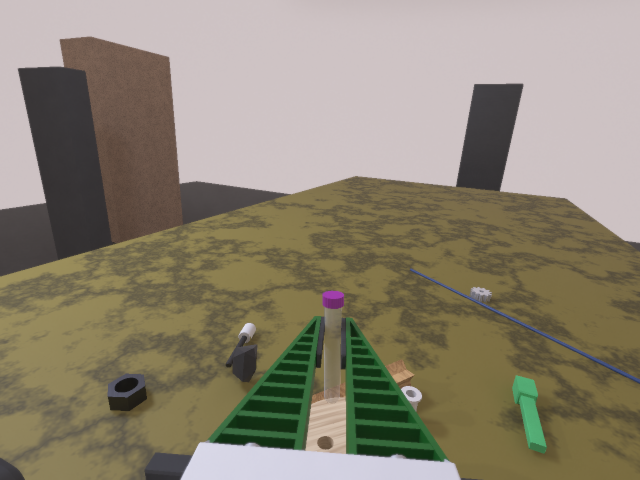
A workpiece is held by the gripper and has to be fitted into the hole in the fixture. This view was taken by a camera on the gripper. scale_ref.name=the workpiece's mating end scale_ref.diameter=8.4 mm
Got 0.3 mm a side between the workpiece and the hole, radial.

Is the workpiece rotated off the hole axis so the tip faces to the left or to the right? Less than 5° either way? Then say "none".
none
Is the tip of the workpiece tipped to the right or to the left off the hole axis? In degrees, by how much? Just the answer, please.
1° right
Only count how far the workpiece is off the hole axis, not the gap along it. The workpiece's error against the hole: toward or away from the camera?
Away
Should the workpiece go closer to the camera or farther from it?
Closer
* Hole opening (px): (325, 442)
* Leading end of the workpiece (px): (331, 401)
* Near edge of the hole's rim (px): (325, 449)
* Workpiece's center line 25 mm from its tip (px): (332, 359)
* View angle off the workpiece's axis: 51°
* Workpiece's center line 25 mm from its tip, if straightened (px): (333, 359)
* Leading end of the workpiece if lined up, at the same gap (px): (326, 405)
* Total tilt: 1°
